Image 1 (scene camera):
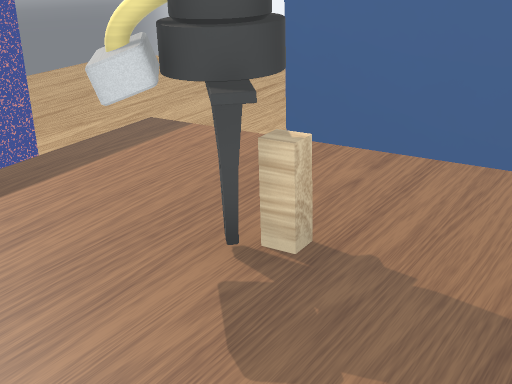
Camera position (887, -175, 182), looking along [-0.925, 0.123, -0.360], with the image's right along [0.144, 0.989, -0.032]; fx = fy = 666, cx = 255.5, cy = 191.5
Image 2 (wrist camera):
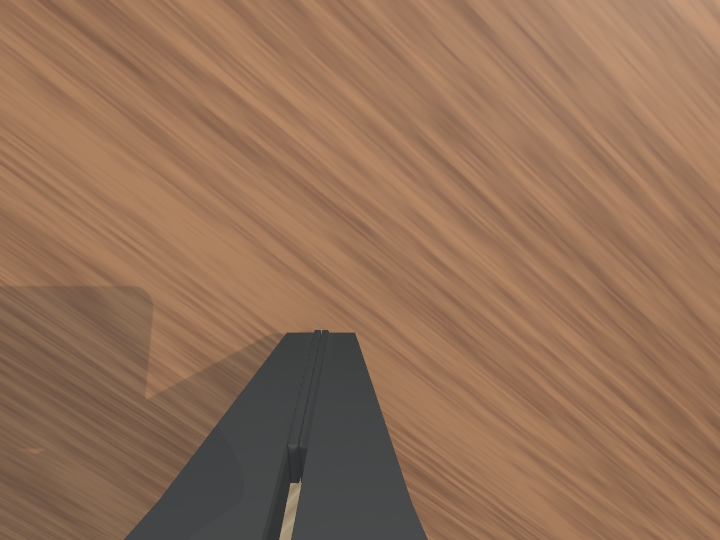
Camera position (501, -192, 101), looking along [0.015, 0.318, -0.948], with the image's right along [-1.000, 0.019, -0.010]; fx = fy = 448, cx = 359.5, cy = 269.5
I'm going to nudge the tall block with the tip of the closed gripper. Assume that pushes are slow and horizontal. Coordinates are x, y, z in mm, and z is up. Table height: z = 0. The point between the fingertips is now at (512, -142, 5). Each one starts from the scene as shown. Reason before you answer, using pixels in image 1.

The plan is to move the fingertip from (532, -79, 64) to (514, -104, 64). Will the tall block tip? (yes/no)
Center of mass: (286, 191)
Path: (339, 153) to (290, 147)
The push is 64 mm up, and the edge of the base is 13 mm past the center of mass.
Tipping takes table friction over about 0.2, and most tables have more.
Answer: yes

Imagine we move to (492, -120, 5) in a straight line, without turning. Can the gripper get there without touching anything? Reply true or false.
Path of the gripper's tip: (231, 240) to (260, 224)
Height above the table: 5 mm to 5 mm
After 19 mm, a finger hits the tall block at (258, 137).
Answer: false
